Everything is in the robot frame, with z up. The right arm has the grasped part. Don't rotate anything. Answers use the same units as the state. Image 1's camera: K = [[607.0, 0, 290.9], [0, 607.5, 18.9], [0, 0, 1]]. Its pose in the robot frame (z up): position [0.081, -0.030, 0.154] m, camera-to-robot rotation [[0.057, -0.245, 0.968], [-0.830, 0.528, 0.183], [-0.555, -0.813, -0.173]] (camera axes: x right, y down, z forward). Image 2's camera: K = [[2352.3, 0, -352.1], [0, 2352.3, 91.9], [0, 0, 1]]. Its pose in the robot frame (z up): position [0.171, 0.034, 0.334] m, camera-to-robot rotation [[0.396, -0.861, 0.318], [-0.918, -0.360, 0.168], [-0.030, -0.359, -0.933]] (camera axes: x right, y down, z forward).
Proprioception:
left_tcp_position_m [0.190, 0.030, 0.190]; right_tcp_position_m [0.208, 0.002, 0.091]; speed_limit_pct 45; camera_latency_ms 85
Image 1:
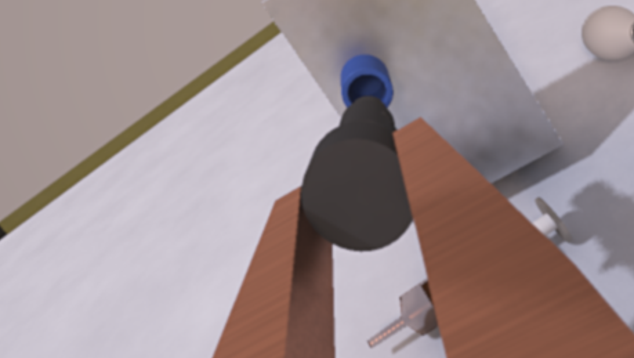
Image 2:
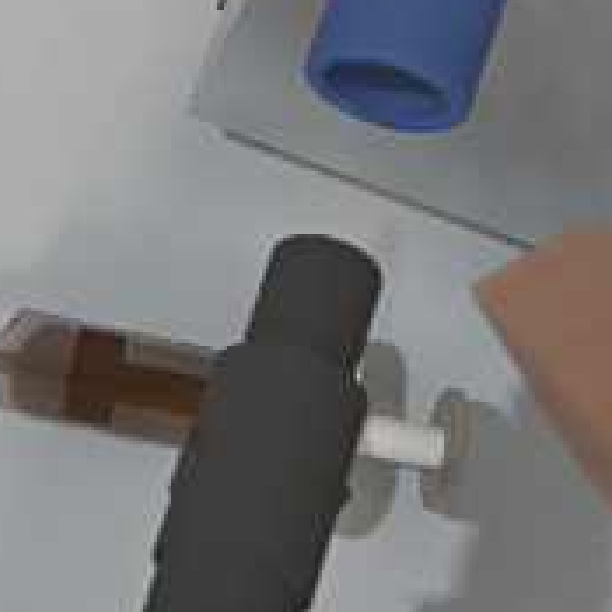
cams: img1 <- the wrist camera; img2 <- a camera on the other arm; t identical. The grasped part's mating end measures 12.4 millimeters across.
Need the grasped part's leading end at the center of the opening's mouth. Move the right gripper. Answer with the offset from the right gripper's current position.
[0.023, 0.000, -0.002]
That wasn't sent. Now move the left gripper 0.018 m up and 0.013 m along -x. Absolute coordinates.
[0.177, 0.030, 0.208]
